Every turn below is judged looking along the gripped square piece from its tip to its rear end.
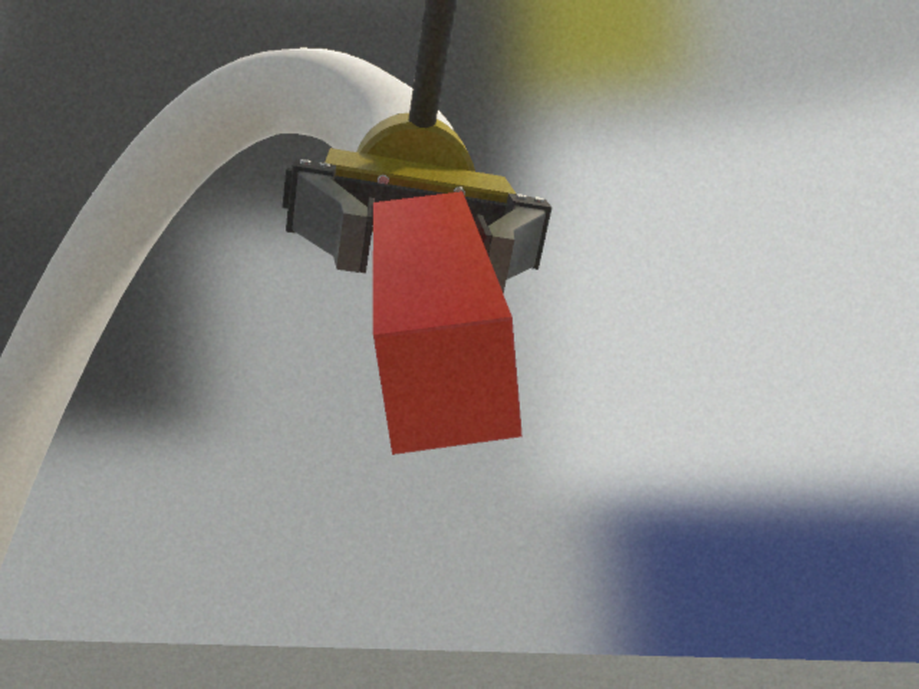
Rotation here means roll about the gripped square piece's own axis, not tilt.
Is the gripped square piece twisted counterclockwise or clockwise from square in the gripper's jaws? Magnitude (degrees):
Counterclockwise, 16°

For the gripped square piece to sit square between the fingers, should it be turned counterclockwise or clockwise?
Clockwise
